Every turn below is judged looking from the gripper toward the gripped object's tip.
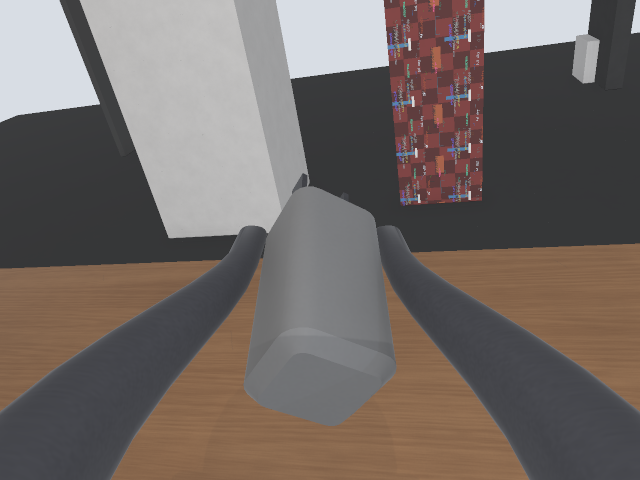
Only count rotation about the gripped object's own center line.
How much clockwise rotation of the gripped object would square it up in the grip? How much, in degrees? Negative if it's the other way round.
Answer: -28
